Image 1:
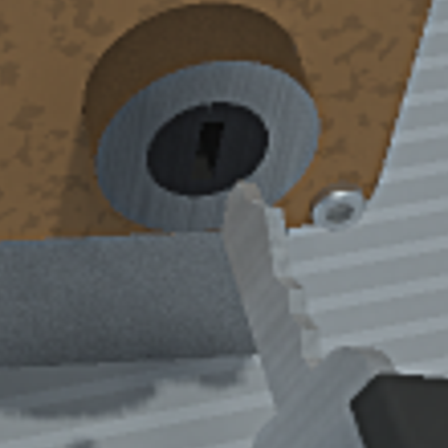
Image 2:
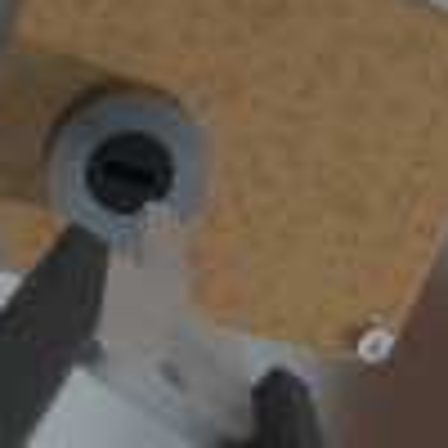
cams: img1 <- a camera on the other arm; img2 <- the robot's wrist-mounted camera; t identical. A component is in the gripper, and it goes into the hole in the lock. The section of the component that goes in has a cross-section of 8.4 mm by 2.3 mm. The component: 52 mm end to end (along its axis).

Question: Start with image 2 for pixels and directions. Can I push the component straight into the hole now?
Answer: Not yet. Swing the component's back end 9° to the right, pivoting on its leading end. Roll it 19° anticlockwise, as seen from its back end. Shift the component 3.1 mm to the left and 3.7 mm toward the viewer. Then push it straight in.
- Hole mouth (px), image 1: (207, 150)
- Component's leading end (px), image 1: (241, 190)
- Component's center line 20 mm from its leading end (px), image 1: (288, 335)
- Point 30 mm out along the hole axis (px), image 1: (258, 340)
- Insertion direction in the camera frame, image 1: [-0.10, -0.83, 0.55]
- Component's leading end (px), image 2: (166, 213)
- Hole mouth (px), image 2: (129, 173)
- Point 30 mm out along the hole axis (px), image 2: (155, 248)
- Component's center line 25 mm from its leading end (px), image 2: (164, 292)
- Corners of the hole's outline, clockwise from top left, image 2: (106, 158), (158, 173), (152, 188), (101, 174)
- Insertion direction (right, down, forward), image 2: [-0.16, -0.42, 0.90]
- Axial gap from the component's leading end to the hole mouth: 11.7 mm
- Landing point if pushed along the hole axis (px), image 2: (155, 187)
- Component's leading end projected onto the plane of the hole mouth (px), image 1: (222, 118)
